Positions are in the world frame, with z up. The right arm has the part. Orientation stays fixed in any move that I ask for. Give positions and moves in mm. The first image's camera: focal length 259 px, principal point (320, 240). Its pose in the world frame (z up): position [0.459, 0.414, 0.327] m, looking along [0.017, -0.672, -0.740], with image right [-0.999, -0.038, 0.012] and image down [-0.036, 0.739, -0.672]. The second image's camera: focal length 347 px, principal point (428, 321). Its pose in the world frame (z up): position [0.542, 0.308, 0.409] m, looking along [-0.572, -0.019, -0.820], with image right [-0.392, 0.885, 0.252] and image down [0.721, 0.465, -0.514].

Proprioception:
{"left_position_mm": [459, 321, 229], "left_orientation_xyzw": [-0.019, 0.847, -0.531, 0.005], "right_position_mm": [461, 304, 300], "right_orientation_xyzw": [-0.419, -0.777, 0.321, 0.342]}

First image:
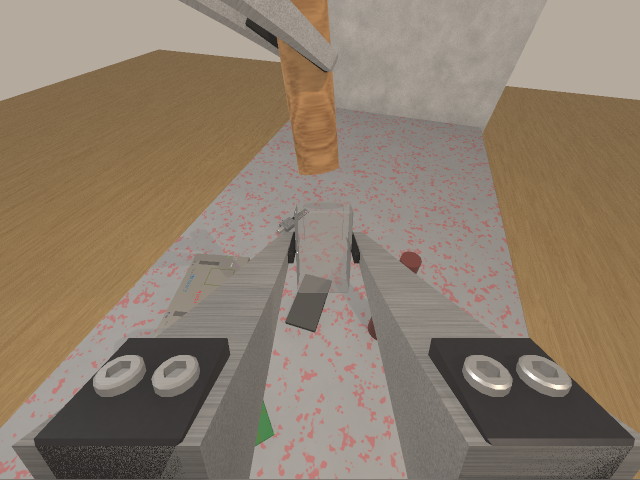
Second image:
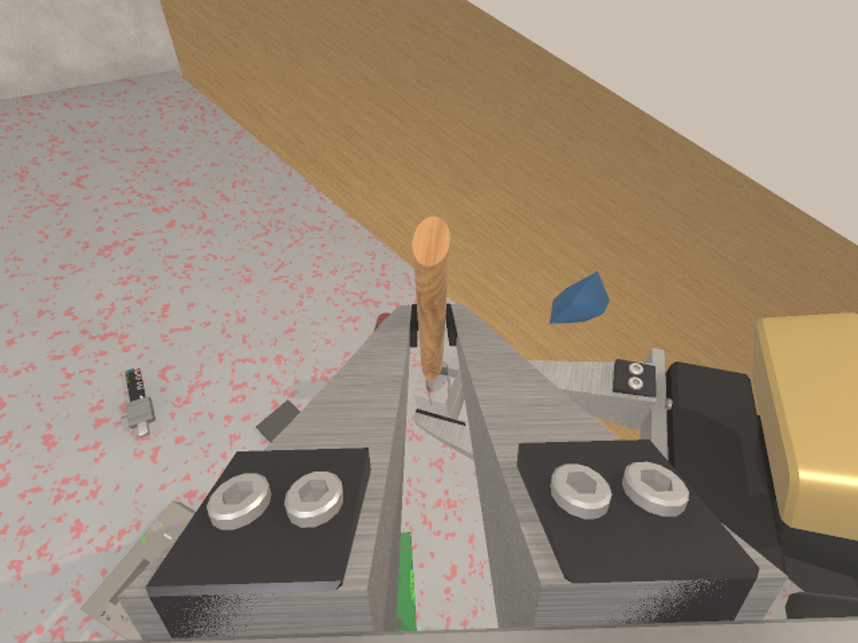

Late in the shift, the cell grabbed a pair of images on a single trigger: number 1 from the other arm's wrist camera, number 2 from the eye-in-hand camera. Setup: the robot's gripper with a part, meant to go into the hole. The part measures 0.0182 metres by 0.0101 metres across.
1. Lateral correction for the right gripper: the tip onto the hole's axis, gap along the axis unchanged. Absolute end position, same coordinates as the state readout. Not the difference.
[459, 304, 300]
